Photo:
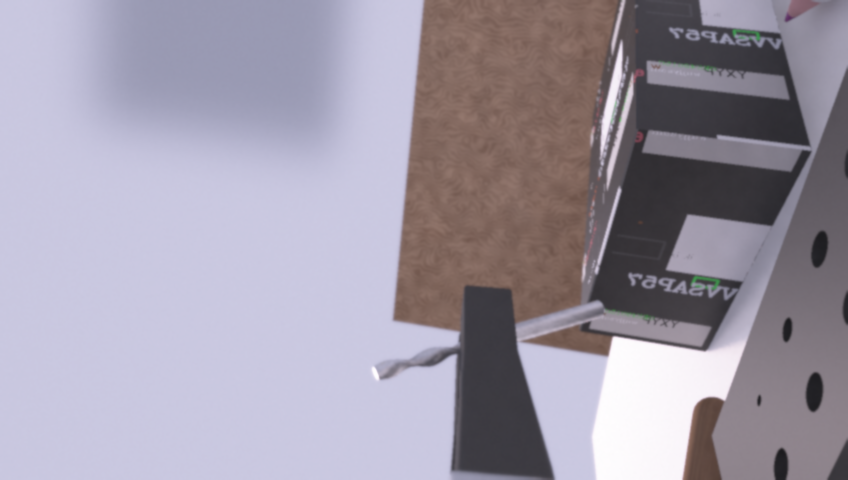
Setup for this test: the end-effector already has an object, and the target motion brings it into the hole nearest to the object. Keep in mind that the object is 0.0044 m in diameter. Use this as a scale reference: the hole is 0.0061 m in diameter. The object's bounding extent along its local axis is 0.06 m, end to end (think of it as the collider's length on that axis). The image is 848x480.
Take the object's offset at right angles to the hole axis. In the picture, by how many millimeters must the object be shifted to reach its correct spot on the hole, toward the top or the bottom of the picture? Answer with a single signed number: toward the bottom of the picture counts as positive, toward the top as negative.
-1.9 mm

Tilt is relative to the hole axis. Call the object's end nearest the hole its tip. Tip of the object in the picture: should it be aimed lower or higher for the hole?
lower

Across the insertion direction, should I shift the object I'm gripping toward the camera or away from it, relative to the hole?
I should shift it toward the camera.

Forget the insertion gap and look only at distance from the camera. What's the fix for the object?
Move it toward the camera.

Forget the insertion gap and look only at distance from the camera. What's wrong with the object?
Too far from the camera.

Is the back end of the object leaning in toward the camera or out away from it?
toward

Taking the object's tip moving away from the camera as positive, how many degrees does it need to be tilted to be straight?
-24°
